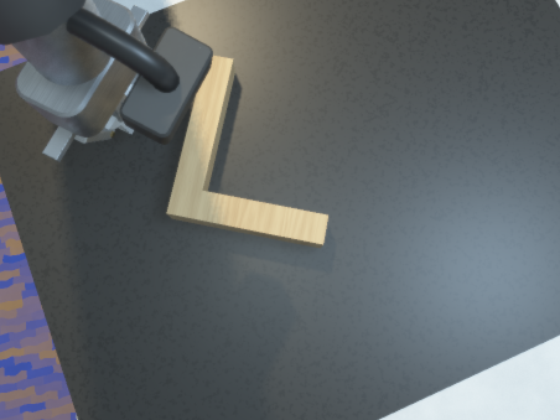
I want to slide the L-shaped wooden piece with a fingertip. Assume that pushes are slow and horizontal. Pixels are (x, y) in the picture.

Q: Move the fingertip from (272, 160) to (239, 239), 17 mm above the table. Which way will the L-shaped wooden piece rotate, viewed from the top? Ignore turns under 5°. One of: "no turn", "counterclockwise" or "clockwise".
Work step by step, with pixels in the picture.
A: In the picture, it goes mostly down.
The center of mass is at (227, 172).
The push's line passes right of the center of mass.
Pushing down, right of the center of mass, turns it clockwise.
Answer: clockwise
